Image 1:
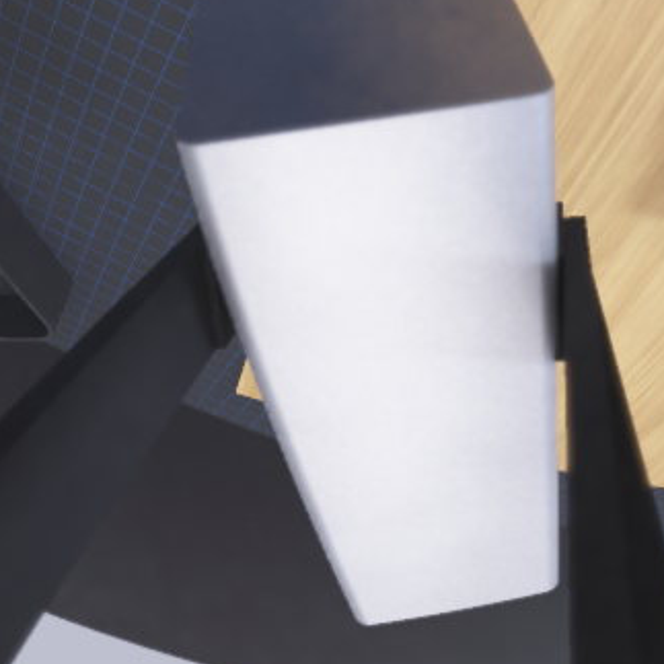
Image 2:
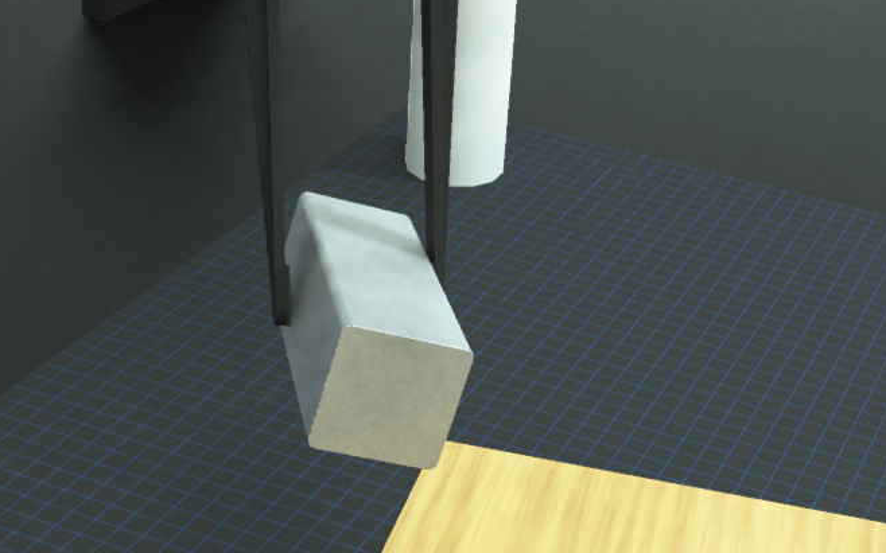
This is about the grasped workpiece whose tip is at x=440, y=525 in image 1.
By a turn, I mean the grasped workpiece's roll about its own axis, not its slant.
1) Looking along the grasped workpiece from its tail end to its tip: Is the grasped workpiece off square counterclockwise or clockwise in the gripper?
Counterclockwise
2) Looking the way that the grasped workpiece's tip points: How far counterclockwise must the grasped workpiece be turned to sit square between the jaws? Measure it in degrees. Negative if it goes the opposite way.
-15
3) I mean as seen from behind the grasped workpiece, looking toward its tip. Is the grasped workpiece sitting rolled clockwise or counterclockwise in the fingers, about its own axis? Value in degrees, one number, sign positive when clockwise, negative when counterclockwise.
-15
